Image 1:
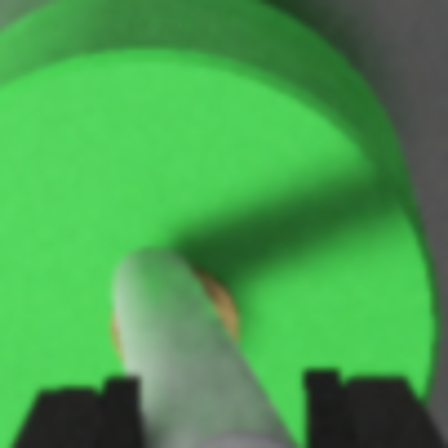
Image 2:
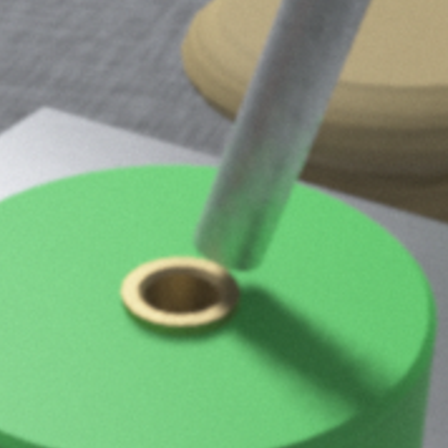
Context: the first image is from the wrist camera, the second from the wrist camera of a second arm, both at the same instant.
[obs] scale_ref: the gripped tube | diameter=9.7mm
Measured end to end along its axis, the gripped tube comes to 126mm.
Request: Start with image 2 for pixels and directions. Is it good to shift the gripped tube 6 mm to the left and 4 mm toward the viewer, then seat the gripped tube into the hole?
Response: No. Swing the gripped tube's rear end 18° to the left, pivoting on its tip. Then make that move, and guide it straight in.
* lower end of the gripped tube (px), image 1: (153, 287)
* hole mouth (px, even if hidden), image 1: (174, 328)
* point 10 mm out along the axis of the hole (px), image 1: (173, 364)
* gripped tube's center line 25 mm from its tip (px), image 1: (162, 311)
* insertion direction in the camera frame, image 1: [0.01, -0.21, 0.98]
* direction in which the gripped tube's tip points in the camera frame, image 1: [-0.06, 0.09, 0.99]
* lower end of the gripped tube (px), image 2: (227, 249)
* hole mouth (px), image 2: (181, 289)
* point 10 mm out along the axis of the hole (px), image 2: (181, 223)
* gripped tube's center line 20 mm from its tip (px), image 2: (279, 116)
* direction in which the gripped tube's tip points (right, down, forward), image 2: [-0.28, 0.79, 0.54]
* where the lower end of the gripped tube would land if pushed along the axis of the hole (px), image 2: (227, 272)
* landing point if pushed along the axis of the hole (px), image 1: (154, 275)
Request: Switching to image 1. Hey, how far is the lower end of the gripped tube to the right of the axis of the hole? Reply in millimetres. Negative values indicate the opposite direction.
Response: -3
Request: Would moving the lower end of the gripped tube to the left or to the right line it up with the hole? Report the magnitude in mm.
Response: right, 3 mm
